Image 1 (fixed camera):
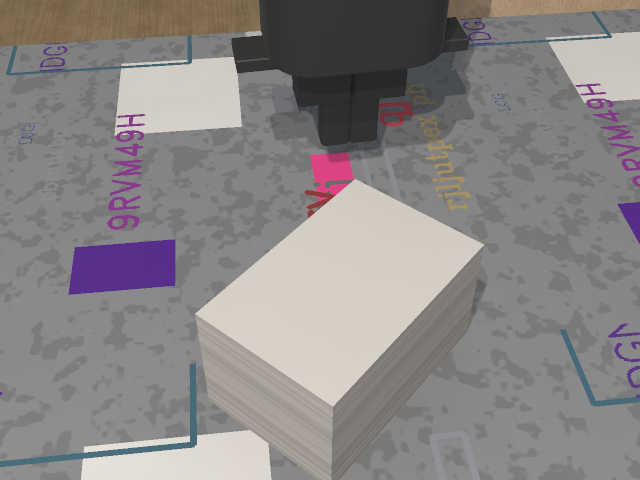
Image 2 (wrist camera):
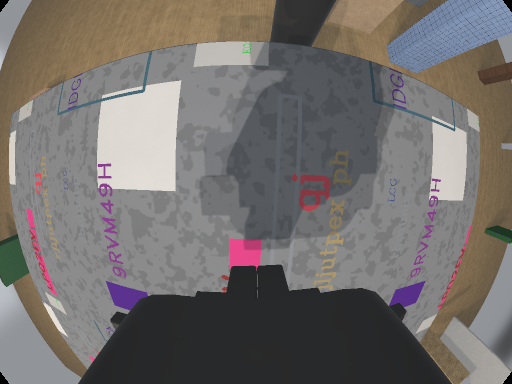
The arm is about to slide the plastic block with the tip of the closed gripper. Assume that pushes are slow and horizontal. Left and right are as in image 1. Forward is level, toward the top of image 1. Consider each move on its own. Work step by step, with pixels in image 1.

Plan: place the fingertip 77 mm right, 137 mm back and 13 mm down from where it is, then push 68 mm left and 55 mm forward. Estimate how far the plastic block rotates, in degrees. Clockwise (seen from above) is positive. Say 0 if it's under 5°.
Center of mass: (343, 323)
Path: (568, 399) to (373, 287)
Looking along the push, its line passes 36 mm right of the center of mass.
Pushing on the right turns it counterclockwise.
Answer: -52

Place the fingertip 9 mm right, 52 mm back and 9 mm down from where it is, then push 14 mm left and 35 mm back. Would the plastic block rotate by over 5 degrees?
Center of mass: (343, 323)
Path: (371, 228) to (340, 288)
Looking along the push, its line passes 12 mm right of the center of mass.
Pushing on the right turns it counterclockwise.
Answer: Yes

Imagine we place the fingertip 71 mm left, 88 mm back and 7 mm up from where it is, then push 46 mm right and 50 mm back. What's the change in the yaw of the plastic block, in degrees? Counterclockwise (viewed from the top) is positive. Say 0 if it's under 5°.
Center of mass: (343, 323)
Path: (170, 264) to (286, 368)
Looking along the push, its line passes 28 mm right of the center of mass.
Pushing on the right turns it counterclockwise.
Answer: 38

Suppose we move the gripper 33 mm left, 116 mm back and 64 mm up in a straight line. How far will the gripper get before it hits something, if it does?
Path of the gripper's tip: (347, 138) to (256, 202)
Height above the table: 18 mm to 82 mm
Nothing is in the way.
Answer: All the way

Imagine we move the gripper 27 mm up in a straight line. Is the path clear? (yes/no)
Path of the gripper's tip: (347, 138) to (348, 89)
Height above the table: 18 mm to 45 mm
Nothing is in the way.
Answer: yes
